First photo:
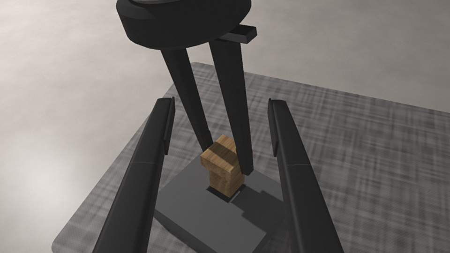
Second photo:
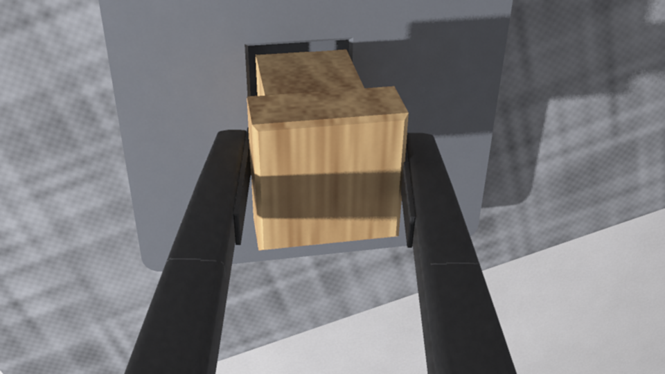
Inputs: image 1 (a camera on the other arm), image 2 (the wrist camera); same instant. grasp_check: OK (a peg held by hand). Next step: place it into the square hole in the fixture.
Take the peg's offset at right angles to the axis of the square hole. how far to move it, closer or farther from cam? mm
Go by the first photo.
closer, 1 mm
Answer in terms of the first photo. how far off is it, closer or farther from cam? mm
farther, 1 mm
